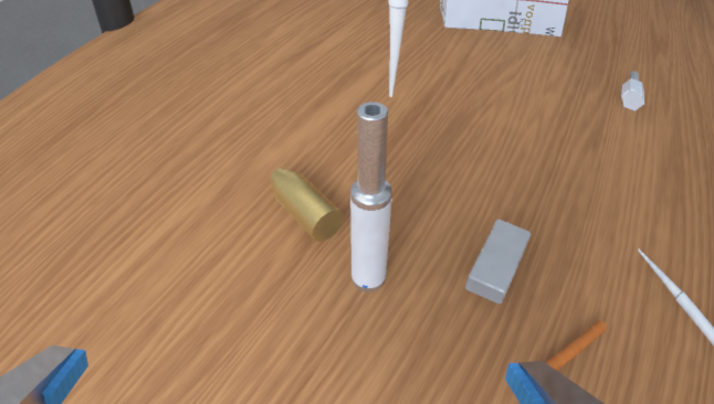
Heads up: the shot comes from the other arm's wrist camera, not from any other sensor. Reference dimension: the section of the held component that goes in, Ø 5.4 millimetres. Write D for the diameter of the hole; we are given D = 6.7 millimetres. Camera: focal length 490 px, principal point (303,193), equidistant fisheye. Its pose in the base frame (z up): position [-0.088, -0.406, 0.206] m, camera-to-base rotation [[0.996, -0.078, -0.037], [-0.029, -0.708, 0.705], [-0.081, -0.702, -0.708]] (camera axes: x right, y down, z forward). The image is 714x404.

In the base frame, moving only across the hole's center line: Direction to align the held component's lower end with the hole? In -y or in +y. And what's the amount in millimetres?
6 mm -y

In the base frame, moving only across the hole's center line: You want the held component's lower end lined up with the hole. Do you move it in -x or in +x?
-x

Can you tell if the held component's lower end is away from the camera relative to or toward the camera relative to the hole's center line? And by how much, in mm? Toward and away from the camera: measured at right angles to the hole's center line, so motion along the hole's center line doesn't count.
7 mm away

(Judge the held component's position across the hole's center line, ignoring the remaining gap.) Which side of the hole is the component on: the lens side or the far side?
the far side

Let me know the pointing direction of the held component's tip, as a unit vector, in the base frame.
[-0.04, 0.05, -1.00]

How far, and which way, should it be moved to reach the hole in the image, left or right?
7 mm left

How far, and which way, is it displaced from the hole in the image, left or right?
7 mm right

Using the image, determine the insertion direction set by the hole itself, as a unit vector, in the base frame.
[0.00, 0.00, -1.00]

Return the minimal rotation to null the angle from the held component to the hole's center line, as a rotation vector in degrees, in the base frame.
[-3, -2, 0]

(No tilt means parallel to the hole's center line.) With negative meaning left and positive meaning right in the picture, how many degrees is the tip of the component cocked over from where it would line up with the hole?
-3°

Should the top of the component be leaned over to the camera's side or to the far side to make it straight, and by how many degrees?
To the far side, 2 degrees.

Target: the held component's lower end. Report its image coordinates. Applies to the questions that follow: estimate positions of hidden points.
(391,96)

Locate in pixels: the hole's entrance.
(372,110)

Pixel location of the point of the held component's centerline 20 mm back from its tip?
(394,49)

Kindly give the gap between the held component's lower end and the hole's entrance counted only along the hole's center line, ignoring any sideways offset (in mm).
2

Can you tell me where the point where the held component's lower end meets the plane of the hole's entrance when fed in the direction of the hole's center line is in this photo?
(390,99)

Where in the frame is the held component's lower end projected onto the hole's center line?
(372,106)
